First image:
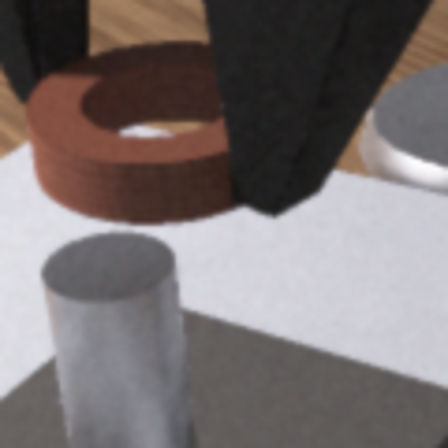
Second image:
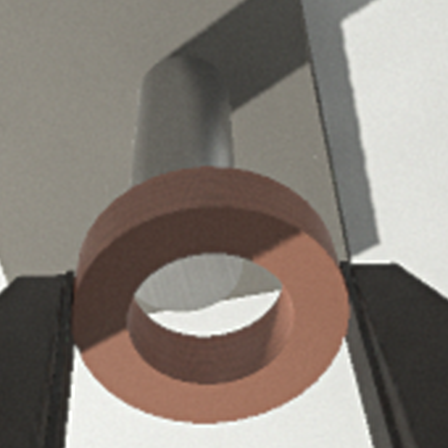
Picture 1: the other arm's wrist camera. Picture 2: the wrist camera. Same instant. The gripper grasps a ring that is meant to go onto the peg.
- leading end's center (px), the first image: (165, 158)
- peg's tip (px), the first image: (108, 265)
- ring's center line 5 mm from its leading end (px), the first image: (161, 115)
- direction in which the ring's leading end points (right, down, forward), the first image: [0.08, 0.83, 0.54]
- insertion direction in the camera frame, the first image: [0.10, 0.85, 0.52]
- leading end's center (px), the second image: (207, 274)
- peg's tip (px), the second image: (181, 264)
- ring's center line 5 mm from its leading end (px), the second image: (209, 307)
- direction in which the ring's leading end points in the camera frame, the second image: [-0.03, -0.41, 0.91]
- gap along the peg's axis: 10.7 mm
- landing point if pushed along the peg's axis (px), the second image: (205, 214)
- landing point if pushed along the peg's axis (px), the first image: (175, 247)
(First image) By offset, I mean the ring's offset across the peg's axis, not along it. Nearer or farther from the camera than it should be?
farther
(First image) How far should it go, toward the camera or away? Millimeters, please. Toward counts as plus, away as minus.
+2.1 mm
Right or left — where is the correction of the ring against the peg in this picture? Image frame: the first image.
Left
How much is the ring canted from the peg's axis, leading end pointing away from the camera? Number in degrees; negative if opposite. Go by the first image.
2
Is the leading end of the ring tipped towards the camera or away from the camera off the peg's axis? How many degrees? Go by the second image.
0 degrees
